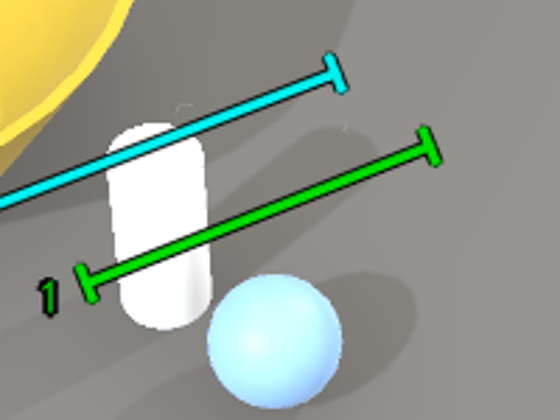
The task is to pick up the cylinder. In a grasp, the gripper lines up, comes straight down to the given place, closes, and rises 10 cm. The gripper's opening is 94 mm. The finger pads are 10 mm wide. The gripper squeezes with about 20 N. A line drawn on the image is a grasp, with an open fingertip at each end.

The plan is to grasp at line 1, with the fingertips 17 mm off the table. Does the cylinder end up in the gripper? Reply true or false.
true
